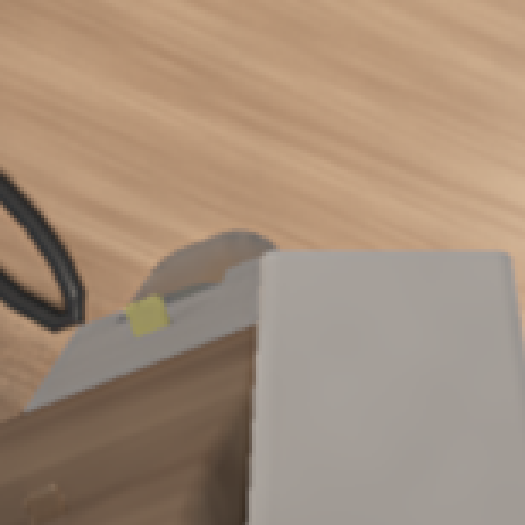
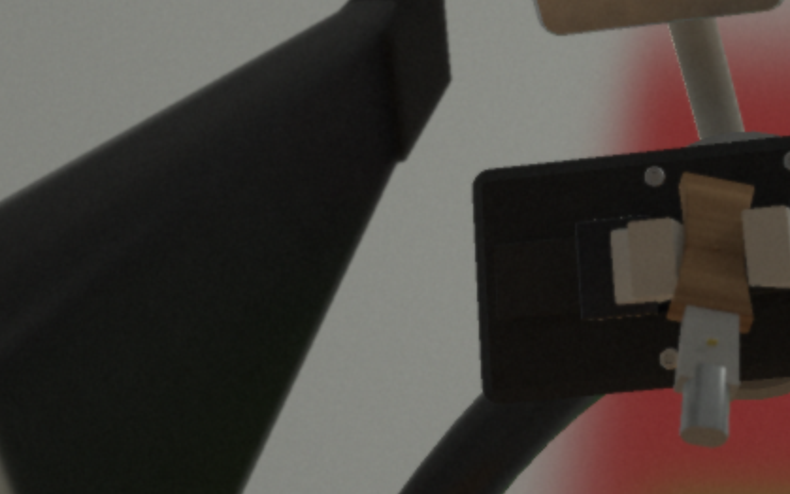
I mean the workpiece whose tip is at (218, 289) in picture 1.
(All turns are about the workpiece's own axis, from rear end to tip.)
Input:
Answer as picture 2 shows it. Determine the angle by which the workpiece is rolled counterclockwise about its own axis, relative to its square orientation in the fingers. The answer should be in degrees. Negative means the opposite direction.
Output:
-21
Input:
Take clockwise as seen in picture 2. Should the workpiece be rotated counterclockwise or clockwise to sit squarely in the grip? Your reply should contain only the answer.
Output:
counterclockwise
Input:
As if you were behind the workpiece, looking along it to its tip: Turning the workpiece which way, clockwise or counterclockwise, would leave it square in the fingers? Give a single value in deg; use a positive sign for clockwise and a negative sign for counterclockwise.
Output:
+21
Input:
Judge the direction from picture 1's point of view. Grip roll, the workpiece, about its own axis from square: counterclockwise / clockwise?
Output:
counterclockwise
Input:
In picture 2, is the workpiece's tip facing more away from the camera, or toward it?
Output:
toward
